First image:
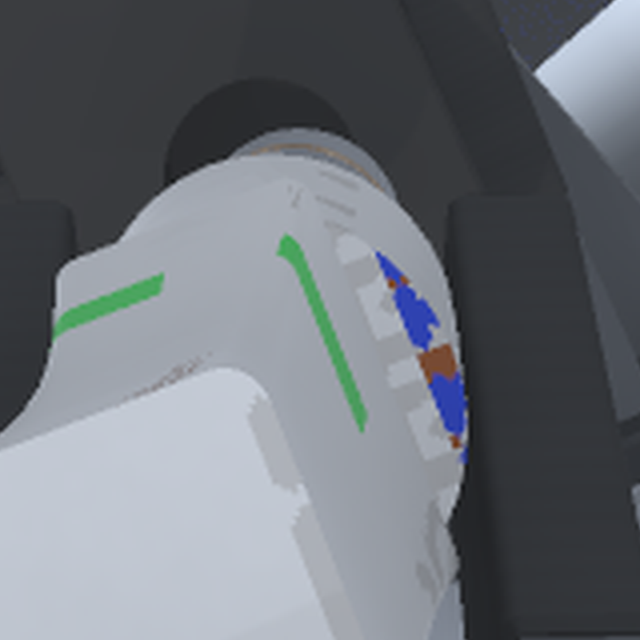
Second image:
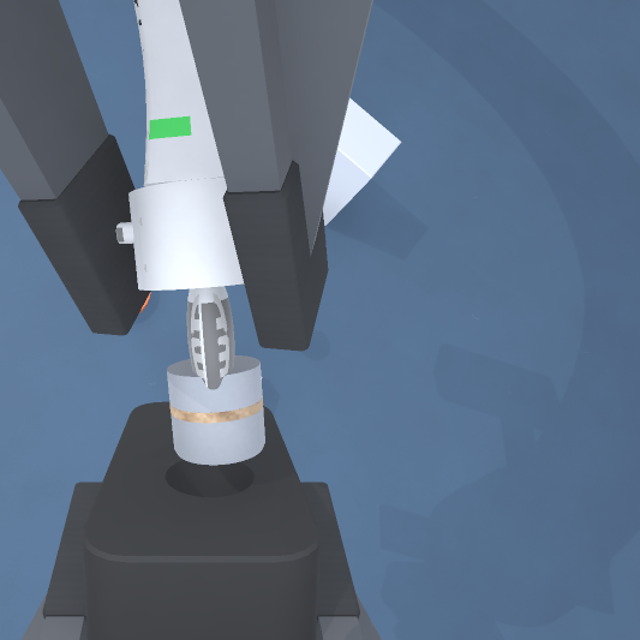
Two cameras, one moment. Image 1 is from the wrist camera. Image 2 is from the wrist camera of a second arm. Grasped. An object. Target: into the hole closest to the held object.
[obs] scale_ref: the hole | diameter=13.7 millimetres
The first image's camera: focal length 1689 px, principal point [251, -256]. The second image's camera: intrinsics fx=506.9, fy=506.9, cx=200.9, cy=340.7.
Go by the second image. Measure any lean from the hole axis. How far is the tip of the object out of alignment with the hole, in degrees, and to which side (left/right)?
5 degrees, right

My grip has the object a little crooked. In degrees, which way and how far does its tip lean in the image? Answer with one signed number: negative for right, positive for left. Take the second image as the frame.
-5°

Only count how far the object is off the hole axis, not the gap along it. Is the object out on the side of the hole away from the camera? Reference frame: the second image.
No

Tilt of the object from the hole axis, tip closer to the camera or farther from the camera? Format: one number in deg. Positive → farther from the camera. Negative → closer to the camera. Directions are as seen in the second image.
-1
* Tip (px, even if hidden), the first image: [301, 228]
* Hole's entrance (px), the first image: [262, 177]
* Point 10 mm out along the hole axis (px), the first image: [263, 209]
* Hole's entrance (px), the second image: [209, 475]
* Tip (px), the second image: [219, 447]
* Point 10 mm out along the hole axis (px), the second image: [210, 413]
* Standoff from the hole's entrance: 6 mm
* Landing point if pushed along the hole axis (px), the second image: [219, 484]
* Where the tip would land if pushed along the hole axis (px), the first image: [299, 209]

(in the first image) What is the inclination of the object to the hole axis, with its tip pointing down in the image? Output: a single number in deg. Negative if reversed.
-1
